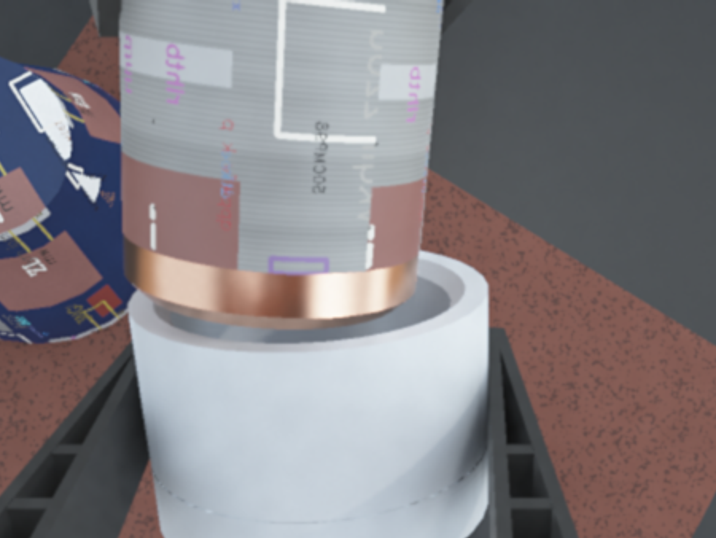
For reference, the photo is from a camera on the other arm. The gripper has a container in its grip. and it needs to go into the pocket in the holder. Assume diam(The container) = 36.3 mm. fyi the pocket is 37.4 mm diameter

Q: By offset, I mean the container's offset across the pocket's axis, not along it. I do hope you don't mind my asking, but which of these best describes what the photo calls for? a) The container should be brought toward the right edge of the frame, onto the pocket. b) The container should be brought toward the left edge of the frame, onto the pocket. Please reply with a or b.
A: a
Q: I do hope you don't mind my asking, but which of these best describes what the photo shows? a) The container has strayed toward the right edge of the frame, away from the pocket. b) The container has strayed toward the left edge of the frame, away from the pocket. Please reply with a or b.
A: b
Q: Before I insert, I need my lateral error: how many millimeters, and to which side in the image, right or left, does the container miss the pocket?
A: 5.0 mm, left
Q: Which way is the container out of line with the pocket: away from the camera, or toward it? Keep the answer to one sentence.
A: It is out of line toward the camera.
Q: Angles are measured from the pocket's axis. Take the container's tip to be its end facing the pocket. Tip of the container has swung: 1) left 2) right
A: 1
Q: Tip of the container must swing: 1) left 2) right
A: 2
